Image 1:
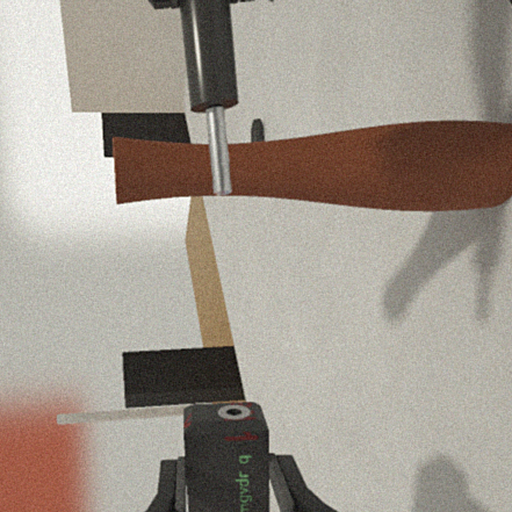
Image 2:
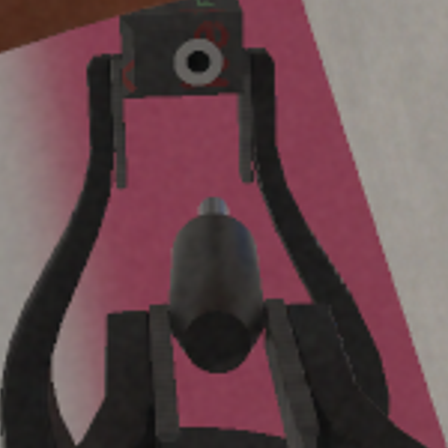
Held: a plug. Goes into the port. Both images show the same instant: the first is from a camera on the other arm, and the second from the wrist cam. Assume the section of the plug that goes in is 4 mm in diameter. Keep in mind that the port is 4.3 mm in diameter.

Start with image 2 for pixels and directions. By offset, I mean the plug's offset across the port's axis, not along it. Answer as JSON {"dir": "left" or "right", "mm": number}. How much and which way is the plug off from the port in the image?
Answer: {"dir": "left", "mm": 2.5}
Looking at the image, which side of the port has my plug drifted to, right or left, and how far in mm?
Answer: Left, 2.5 mm
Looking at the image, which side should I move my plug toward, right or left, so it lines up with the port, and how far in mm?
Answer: Right, 2.5 mm
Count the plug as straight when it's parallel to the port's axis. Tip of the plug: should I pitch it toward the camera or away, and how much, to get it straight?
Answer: Toward, 5.5°
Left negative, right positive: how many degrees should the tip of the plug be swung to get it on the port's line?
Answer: -2.7°
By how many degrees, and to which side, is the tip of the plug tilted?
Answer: 2.7° to the right
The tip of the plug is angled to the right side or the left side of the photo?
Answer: It is angled to the right side.
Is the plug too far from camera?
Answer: Yes
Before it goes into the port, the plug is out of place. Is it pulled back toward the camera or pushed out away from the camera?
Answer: Pushed out
